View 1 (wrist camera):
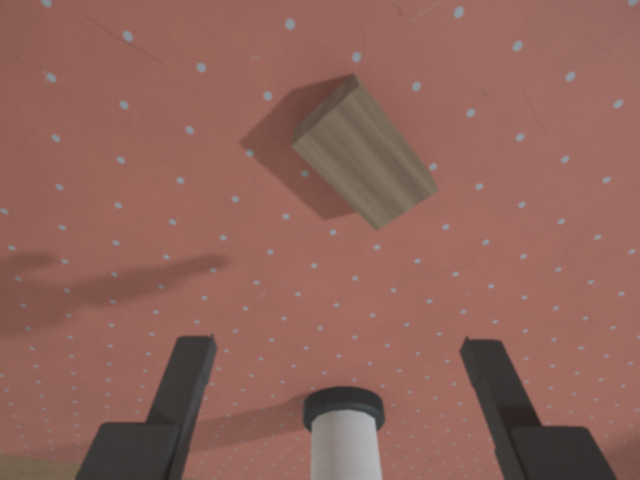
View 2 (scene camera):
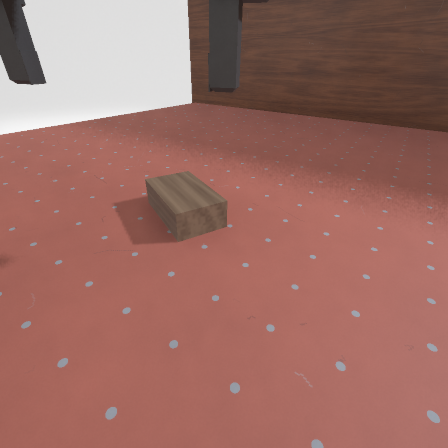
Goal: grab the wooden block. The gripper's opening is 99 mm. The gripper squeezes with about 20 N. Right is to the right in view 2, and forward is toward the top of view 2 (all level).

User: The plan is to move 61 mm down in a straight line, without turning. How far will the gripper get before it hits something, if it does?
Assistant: All the way
